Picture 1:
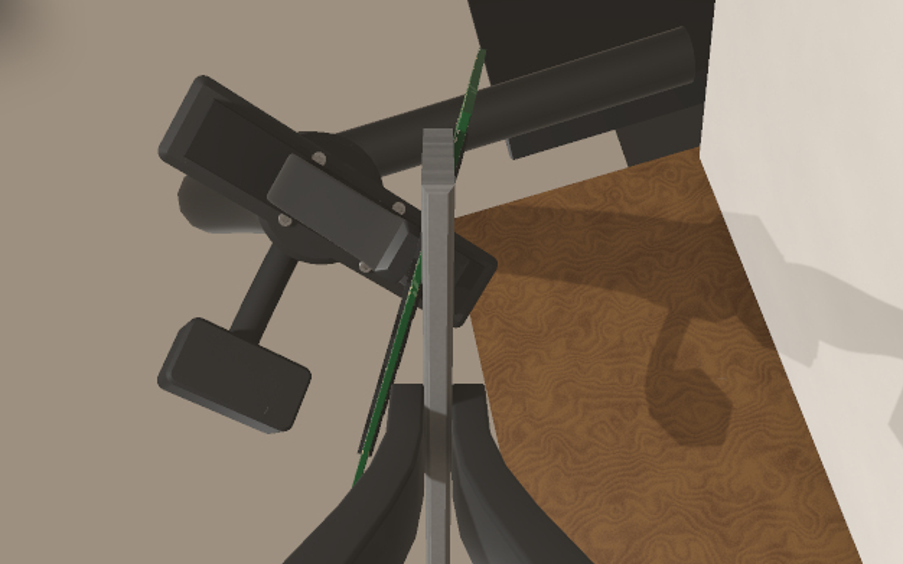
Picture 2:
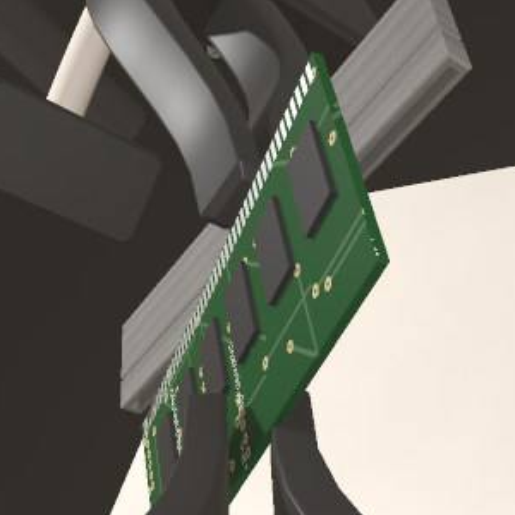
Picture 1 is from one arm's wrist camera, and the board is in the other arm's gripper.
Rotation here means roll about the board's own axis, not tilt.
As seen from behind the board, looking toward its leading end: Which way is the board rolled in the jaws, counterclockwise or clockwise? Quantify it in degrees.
Clockwise, 20.5 deg
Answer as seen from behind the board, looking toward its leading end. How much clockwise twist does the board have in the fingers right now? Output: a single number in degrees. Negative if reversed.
20.5
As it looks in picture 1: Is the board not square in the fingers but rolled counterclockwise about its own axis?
Yes
